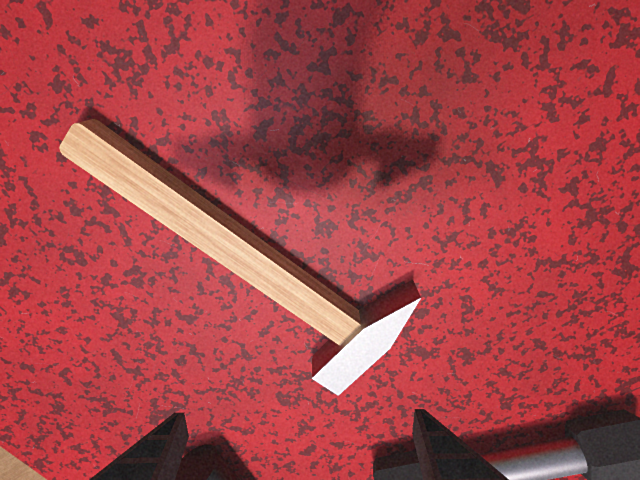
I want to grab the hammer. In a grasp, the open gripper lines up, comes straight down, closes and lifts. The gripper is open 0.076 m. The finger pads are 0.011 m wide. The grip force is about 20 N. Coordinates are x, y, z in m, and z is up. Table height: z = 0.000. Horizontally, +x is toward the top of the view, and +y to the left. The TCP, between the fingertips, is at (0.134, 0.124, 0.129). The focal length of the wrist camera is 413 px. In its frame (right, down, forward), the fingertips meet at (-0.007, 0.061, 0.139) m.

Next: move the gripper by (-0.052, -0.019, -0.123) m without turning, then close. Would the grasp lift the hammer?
Yes

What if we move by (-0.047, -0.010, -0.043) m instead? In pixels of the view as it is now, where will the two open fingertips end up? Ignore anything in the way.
(245, 425) and (405, 423)

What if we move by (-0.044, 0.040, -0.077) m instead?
(165, 371) and (304, 369)

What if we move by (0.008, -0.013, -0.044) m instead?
(244, 326) and (422, 323)

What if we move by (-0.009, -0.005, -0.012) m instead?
(211, 417) and (416, 414)

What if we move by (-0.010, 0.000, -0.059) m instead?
(225, 341) and (385, 338)
